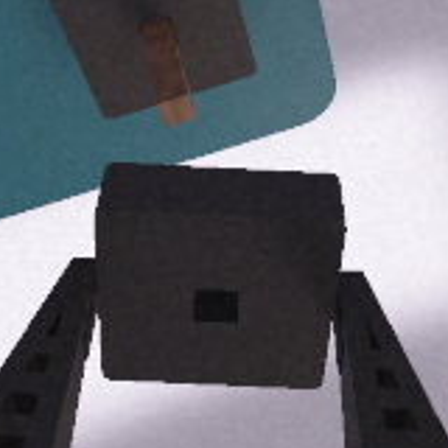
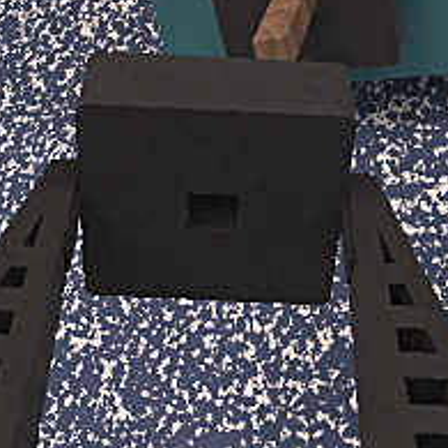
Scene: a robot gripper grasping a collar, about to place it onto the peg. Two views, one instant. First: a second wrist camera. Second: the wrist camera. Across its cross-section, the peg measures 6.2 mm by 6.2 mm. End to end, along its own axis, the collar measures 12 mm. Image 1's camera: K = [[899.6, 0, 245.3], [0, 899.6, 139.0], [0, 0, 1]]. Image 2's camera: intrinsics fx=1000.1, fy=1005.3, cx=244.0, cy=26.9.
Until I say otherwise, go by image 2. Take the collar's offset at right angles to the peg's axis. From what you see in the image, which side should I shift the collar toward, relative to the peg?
The right
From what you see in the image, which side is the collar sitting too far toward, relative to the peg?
The left
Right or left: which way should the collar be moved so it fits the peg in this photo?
right
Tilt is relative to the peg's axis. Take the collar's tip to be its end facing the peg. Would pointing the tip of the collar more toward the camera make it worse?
Yes
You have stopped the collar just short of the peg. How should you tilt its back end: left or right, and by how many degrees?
Left, 14°
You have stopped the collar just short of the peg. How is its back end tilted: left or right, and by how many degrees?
Right, 14°
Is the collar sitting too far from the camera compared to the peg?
No
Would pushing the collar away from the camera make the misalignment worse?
No
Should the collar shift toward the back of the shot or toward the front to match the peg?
Toward the back
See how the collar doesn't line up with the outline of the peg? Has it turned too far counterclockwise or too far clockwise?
clockwise
